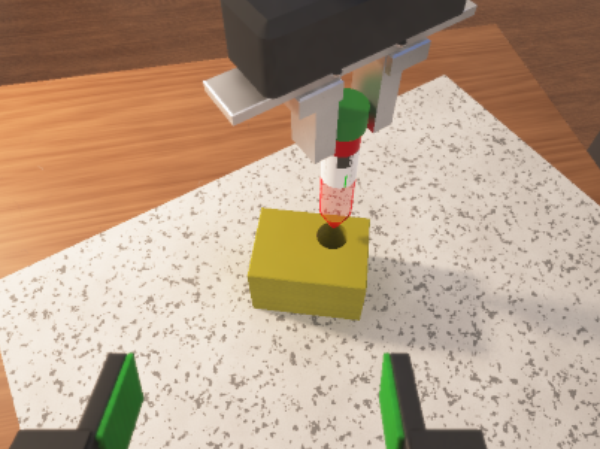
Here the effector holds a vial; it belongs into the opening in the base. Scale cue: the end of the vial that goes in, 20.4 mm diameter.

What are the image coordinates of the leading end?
(333, 224)

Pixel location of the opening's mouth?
(332, 235)

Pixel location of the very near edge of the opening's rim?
(331, 249)

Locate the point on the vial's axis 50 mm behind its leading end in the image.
(338, 177)

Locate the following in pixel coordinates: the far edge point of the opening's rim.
(333, 222)

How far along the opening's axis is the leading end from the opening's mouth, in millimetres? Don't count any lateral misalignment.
11 mm

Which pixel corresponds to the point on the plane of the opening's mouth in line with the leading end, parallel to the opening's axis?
(333, 233)

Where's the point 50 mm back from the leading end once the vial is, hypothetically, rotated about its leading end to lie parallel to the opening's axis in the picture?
(338, 177)
